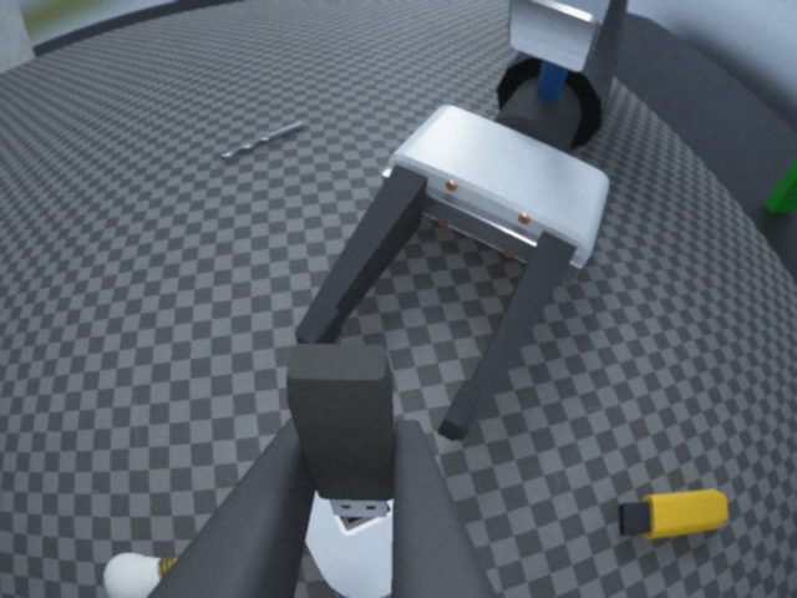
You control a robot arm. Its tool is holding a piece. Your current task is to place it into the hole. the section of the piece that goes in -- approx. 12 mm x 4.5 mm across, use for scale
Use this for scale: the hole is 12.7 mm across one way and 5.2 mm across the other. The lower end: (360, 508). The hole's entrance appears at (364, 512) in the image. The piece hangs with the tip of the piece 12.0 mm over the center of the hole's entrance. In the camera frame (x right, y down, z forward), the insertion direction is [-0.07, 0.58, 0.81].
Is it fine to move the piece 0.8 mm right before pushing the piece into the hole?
No. Tilt the piece's top 4° right and 17° down in the image, pivoting on its lower end. Twist it 29° counterclockwise, as seen from its top. Then make that move, and guide it straight in.

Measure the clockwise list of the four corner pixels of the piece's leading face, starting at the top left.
(335, 498), (387, 500), (387, 517), (333, 516)

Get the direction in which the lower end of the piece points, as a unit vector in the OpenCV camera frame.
[0.00, 0.79, 0.61]

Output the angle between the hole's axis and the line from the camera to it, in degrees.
6°

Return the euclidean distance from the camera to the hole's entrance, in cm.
11.1 cm

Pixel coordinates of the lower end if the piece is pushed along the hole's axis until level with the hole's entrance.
(361, 513)

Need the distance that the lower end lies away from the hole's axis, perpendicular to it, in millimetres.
0.9 mm
